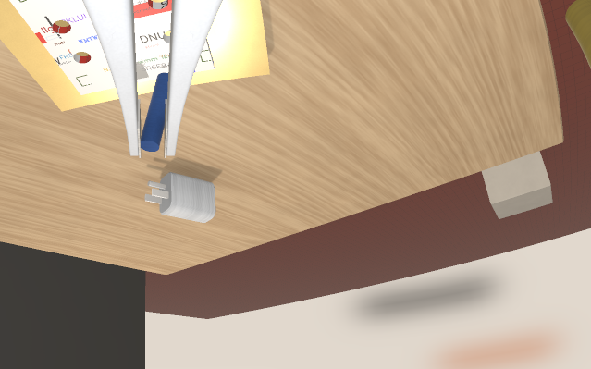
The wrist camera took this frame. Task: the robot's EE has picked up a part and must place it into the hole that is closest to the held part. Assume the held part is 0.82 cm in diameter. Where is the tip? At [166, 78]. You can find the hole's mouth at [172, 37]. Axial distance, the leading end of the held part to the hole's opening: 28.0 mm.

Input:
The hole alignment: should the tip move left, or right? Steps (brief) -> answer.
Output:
Tip at [166, 78], hole at [172, 37]
Gap along the axis ≈ 28.0 mm
Pushed straight in, it lands at [165, 36]
Its miss has a component of 7.0 px left
Scale that way ≈ 2.09 px/mm
Offset = 7.0 / 2.09 = 3.3 mm
So: right
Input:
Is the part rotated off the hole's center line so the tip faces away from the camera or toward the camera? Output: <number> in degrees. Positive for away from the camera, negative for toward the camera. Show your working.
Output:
Tip at [166, 78]
30 mm back along its center line: [152, 132]
If it were straight, that would be at [167, 134]
The difference has a component of 1.2 px toward the camera
At about 1.33 px/mm, that's 1.2 / 1.33 = 0.9 mm
Its back end leans asin(0.9 / 30) = 2° that way, so its tip points away from the camera
So: +2
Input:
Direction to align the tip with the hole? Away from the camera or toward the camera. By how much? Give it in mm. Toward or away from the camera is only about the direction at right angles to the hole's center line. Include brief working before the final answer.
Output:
Tip at [166, 78], hole at [172, 37]
Gap along the axis ≈ 28.0 mm
Pushed straight in, it lands at [165, 36]
Its miss has a component of 0.9 px toward the camera
Scale that way ≈ 1.44 px/mm
Offset = 0.9 / 1.44 = 0.6 mm
So: away, 0.6 mm
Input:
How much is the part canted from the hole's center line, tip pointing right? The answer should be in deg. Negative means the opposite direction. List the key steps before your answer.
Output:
Tip at [166, 78]
30 mm back along its center line: [152, 132]
If it were straight, that would be at [167, 134]
The difference has a component of 14.5 px left
At about 2.45 px/mm, that's 14.5 / 2.45 = 5.9 mm
Its back end leans asin(5.9 / 30) = 11° that way, so its tip points right
So: +11
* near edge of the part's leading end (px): [165, 72]
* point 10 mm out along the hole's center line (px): [172, 51]
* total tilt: 12°
